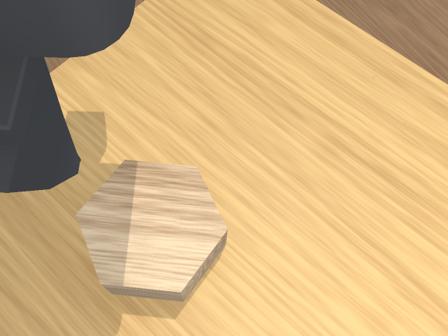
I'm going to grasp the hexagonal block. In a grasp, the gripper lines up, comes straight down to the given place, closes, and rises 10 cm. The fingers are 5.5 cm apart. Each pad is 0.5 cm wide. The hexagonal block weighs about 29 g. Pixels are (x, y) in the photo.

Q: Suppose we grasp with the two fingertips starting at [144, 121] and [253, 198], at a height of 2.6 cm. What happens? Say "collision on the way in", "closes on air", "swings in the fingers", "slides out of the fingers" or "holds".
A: closes on air
